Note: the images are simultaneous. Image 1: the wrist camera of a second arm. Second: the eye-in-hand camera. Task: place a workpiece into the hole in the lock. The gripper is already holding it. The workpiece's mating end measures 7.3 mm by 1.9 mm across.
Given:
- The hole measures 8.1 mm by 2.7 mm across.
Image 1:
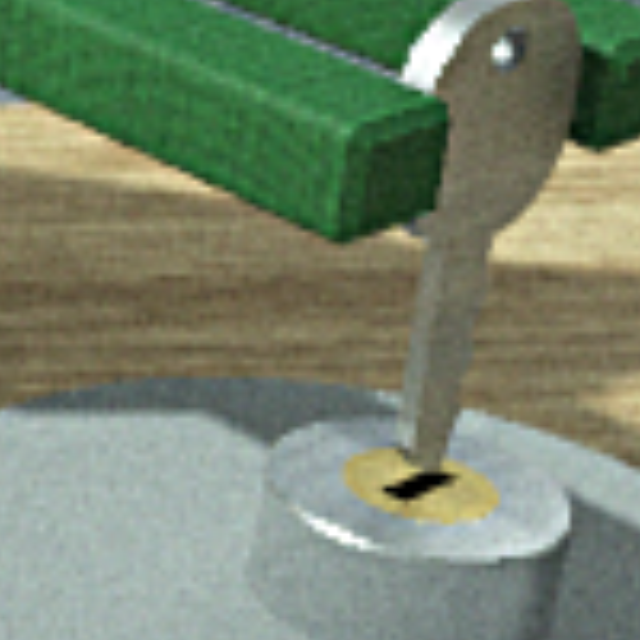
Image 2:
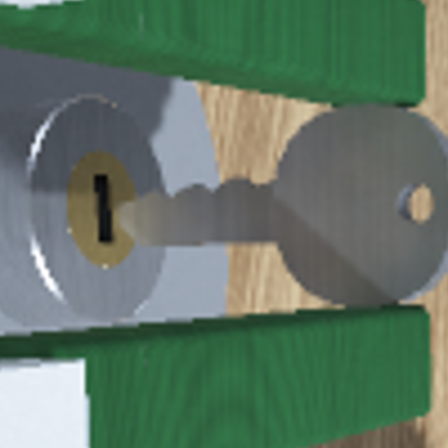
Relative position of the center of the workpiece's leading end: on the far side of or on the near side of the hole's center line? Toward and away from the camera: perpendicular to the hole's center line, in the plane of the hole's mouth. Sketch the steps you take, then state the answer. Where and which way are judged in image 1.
Image 1: tip at x=425, y=465, hole at x=419, y=485
Image 2: tip at x=123, y=214, hole at x=103, y=209
Let g be the gap along the axis, d the offset away from image 1's camera, and s the offset to the right in image 1
s ≈ 0.1 mm
In image 1 it looks 1.7 mm out along the axis: 0.91 g + 0.42 d = 1.7
In image 2 it looks 0.9 mm across the axis (down is positive): -0.89 d - 0.46 s = 0.9
Solving: g = 2.4 mm, d = -1.1 mm
=> near side

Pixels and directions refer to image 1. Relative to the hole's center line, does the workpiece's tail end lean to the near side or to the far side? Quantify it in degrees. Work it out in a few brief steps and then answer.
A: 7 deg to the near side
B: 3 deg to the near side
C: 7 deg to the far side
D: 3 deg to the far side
If it were straight, the workpiece would be seen about 65° from end-on
It's seen about 62° from end-on
Its tail end leans 65 - 62 = 3° to the near side, so its tip points to the far side
=> B

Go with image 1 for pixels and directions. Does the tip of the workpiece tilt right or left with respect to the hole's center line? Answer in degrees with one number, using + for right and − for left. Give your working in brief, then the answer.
Tip at x=425, y=465
30 mm back along its center line: x=481, y=131
If it were straight, that would be at x=493, y=125
The difference has a component of 10.9 px left
At about 12.87 px/mm, that's 10.9 / 12.87 = 0.8 mm
Its tail end leans asin(0.8 / 30) = 2° that way, so its tip points right
=> 2
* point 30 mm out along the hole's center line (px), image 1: x=487, y=149
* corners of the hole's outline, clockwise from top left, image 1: x=378, y=491, x=434, y=467, x=459, y=479, x=404, y=504
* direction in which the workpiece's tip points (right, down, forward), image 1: [-0.09, 0.90, 0.41]
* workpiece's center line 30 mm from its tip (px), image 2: x=356, y=205
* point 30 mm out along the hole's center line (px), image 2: x=331, y=181
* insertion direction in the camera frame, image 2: [-0.94, 0.09, 0.34]
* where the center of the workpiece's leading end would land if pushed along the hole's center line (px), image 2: x=107, y=216
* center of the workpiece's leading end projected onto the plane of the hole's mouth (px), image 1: x=420, y=490

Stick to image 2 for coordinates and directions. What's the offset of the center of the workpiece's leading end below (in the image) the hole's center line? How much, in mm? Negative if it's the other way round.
0.9
